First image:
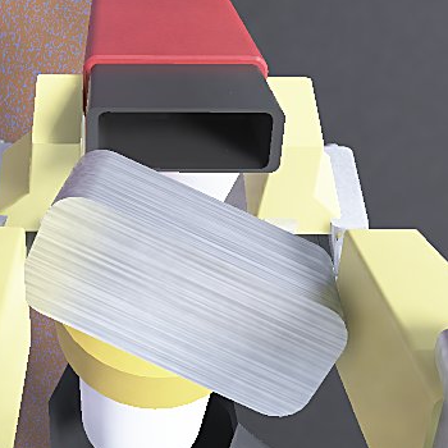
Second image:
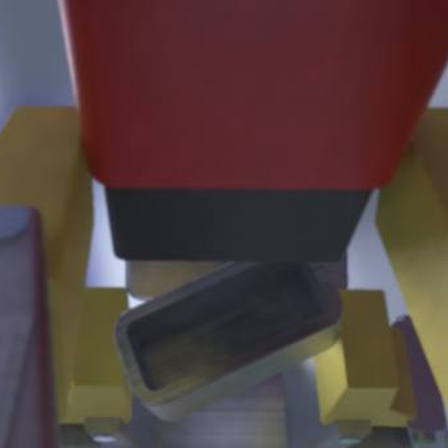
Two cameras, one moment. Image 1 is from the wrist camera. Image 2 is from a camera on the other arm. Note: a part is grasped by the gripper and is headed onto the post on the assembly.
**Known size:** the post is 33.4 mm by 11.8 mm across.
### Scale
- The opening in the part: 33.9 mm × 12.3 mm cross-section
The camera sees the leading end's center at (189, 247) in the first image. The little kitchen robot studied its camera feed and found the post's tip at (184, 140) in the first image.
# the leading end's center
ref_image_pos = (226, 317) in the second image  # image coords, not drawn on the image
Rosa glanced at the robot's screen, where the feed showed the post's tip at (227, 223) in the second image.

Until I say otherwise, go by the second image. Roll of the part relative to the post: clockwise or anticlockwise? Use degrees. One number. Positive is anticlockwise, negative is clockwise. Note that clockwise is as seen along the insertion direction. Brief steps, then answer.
Across its leading end, its midline runs from (122, 365) to (327, 270)
Matched to the post, that would run from (116, 321) to (341, 313)
So it's rolled about 22° clockwise
Final answer: -22
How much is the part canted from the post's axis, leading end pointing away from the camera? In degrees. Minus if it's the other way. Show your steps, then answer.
Leading end at (226, 317)
10 mm back along its center line: (231, 331)
If it were straight, that would be at (223, 335)
The difference has a component of 5.4 px further from the camera
At about 5.51 px/mm, that's 5.4 / 5.51 = 1.0 mm
Its tail end leans asin(1.0 / 10) = 6° that way, so its leading end points nearer to the camera
Final answer: -6
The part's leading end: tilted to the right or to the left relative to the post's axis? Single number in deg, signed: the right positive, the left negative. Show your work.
Leading end at (226, 317)
10 mm back along its center line: (231, 331)
If it were straight, that would be at (223, 335)
The difference has a component of 7.9 px to the right
At about 5.55 px/mm, that's 7.9 / 5.55 = 1.4 mm
Its tail end leans asin(1.4 / 10) = 8° that way, so its leading end points to the left
Final answer: -8
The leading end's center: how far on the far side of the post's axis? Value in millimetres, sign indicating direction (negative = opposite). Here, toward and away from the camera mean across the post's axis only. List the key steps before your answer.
Leading end at (226, 317), post at (227, 223)
Gap along the axis ≈ 27.5 mm
Pushed straight on, it lands at (237, 253)
Its miss has a component of 27.8 px nearer to the camera
Scale that way ≈ 6.42 px/mm
Offset = 27.8 / 6.42 = 4.3 mm
Final answer: -4.3
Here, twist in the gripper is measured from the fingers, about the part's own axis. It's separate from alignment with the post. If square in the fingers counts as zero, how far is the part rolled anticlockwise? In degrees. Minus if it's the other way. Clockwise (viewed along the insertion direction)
-23
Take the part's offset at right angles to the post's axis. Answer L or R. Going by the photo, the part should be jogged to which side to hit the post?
L
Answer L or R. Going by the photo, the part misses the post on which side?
R
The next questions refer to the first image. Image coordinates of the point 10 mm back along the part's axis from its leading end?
(184, 282)
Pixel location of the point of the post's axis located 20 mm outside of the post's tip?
(195, 194)
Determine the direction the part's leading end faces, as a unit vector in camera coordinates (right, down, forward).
[0.16, -0.38, 0.91]
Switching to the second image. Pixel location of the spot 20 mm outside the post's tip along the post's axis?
(220, 274)
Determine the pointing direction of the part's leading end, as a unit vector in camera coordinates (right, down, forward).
[-0.16, -0.53, -0.83]
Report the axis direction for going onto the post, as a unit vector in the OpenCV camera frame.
[0.00, -0.60, -0.80]
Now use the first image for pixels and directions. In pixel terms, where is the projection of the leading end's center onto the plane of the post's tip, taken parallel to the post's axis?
(176, 165)
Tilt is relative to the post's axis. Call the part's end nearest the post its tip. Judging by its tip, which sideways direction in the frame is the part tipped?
Right
